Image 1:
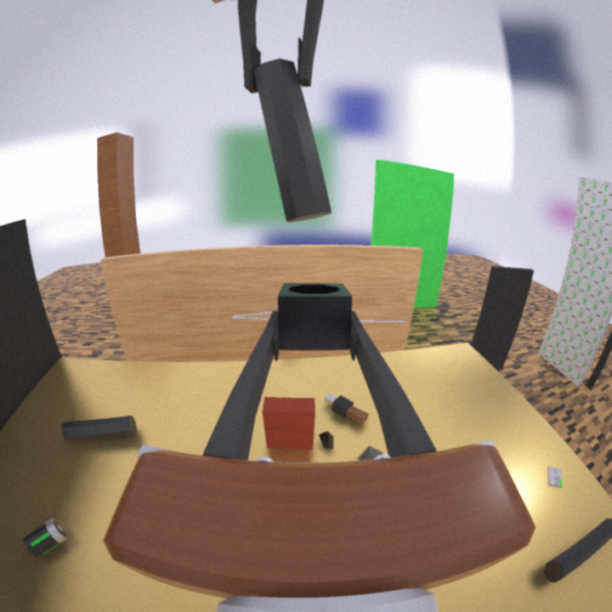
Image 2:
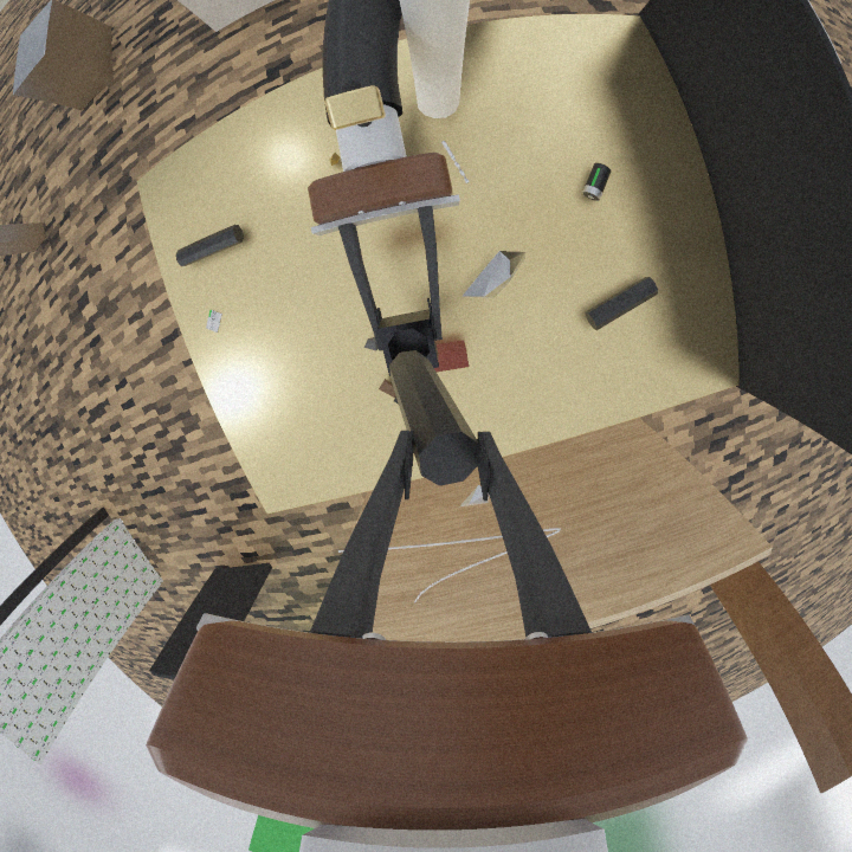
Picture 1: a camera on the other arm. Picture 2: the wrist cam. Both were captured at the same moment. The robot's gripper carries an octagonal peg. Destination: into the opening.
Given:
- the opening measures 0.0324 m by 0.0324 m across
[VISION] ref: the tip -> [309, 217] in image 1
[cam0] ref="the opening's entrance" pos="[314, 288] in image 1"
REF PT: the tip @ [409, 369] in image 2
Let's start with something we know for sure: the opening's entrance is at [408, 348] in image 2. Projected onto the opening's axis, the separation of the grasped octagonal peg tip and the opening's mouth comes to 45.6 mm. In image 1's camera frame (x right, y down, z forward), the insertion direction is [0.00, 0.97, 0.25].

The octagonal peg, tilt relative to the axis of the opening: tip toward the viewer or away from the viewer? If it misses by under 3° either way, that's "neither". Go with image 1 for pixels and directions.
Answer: neither

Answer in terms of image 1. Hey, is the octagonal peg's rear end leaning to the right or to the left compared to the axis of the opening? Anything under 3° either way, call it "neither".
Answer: left

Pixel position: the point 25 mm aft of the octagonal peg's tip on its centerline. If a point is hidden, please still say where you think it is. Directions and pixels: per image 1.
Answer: [301, 179]

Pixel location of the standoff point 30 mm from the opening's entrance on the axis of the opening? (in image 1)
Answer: [314, 241]

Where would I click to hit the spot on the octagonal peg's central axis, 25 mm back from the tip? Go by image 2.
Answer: [416, 383]

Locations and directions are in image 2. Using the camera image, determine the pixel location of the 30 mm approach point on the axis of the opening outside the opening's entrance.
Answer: [406, 361]

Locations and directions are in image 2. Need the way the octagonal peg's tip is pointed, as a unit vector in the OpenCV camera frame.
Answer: [-0.20, -0.49, 0.85]

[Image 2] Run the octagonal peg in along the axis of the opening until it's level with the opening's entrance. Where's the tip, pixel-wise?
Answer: [412, 348]

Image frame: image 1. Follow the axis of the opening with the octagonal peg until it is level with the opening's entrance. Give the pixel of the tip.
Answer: [309, 288]

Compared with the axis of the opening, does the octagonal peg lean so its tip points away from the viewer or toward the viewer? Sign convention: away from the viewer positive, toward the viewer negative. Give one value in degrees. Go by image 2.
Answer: 3

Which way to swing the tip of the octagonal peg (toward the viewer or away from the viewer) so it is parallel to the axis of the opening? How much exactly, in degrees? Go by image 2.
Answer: toward, 3°
